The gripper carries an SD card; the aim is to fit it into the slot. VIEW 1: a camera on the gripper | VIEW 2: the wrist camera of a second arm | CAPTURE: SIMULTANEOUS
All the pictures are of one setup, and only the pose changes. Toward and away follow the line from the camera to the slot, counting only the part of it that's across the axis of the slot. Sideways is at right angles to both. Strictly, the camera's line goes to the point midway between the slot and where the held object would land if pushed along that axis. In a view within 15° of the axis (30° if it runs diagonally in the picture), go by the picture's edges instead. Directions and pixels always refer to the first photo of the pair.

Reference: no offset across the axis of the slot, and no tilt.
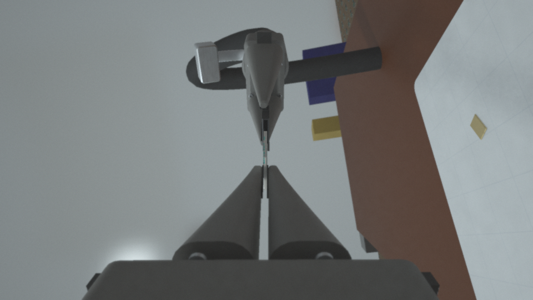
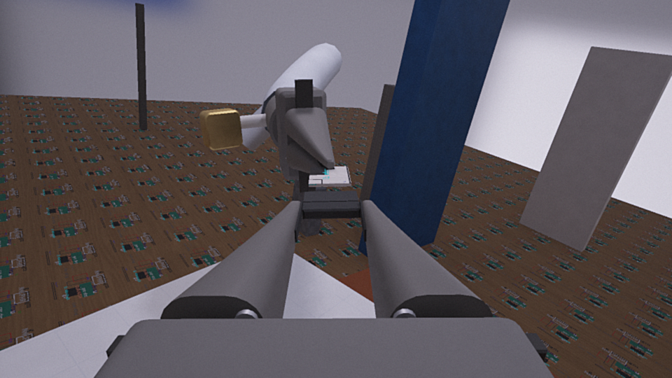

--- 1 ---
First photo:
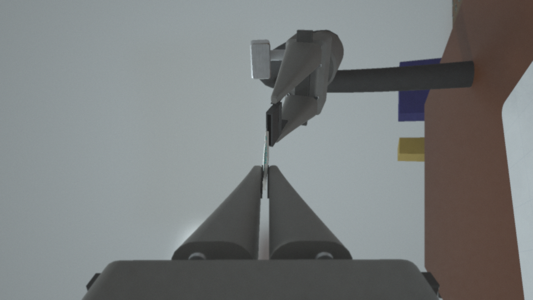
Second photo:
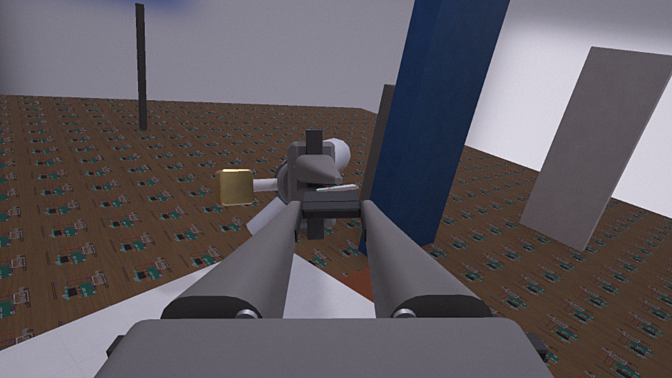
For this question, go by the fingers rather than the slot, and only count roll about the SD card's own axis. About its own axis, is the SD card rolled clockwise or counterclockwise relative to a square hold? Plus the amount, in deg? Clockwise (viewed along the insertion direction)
Clockwise, 5 degrees
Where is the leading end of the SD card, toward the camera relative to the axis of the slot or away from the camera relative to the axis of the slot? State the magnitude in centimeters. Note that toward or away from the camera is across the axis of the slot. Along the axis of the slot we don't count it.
Away, 0.20 cm
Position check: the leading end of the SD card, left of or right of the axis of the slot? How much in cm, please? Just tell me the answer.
Right, 0.47 cm
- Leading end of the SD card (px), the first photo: [265, 146]
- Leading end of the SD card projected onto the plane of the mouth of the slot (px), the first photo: [273, 136]

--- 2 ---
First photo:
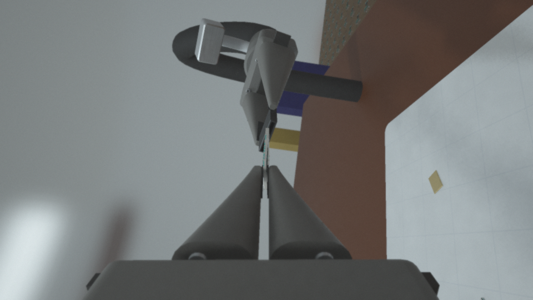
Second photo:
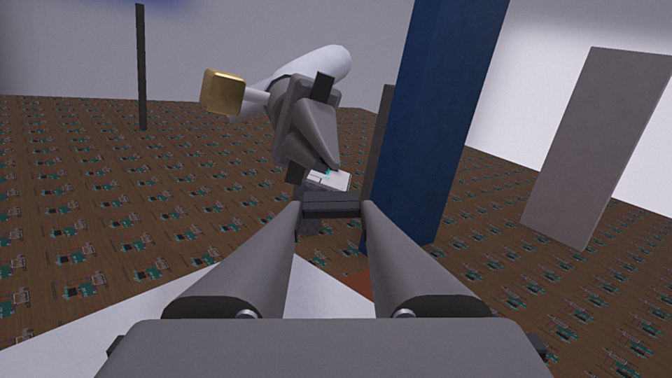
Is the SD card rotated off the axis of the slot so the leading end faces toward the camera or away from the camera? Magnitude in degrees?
Toward, 8 degrees
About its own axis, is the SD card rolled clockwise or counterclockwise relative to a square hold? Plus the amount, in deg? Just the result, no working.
0 degrees
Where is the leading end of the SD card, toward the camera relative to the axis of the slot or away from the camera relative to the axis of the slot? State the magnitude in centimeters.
Toward, 0.20 cm
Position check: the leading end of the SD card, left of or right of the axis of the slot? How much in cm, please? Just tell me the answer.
0.00 cm
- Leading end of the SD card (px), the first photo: [267, 142]
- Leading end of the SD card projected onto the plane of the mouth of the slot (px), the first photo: [267, 134]

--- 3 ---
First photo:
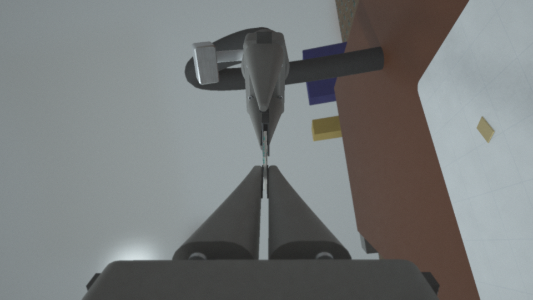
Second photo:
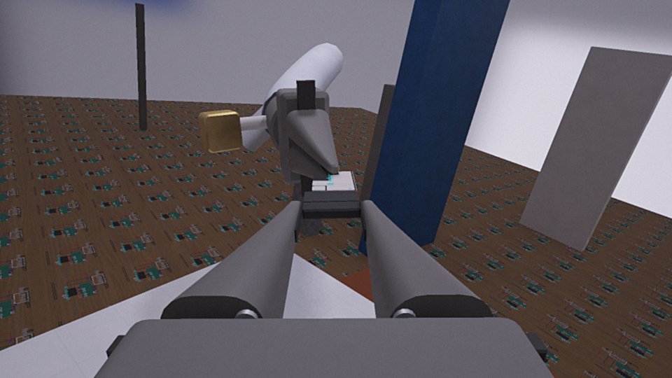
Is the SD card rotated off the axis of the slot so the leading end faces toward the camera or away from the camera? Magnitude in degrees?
0 degrees
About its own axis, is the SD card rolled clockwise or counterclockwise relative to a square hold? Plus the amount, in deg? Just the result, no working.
Counterclockwise, 1 degree
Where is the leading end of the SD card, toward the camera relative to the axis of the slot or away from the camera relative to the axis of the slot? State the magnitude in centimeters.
Away, 0.22 cm
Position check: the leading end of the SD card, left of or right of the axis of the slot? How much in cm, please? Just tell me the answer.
0.00 cm
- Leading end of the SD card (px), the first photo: [265, 146]
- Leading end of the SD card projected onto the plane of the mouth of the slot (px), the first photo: [265, 143]

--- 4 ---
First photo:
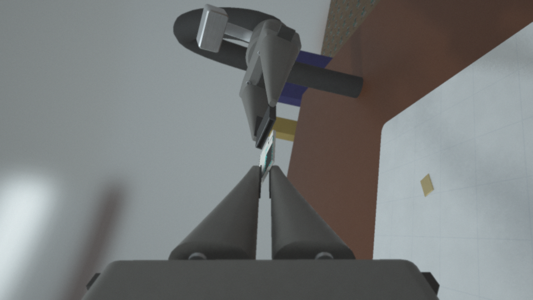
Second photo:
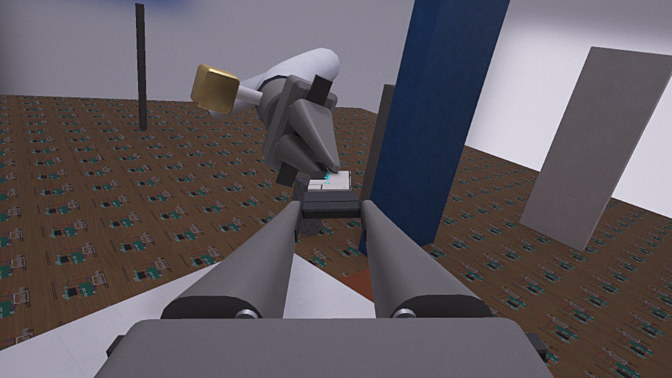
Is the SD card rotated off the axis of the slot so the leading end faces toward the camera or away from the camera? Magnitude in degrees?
Toward, 3 degrees
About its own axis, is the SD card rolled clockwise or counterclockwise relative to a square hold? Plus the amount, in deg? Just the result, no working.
Clockwise, 22 degrees
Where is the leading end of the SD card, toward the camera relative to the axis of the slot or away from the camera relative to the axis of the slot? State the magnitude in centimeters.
Away, 0.02 cm
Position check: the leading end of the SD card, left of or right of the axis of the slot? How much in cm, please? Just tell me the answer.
Right, 0.20 cm
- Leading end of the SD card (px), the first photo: [267, 143]
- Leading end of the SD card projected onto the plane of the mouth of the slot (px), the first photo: [268, 134]
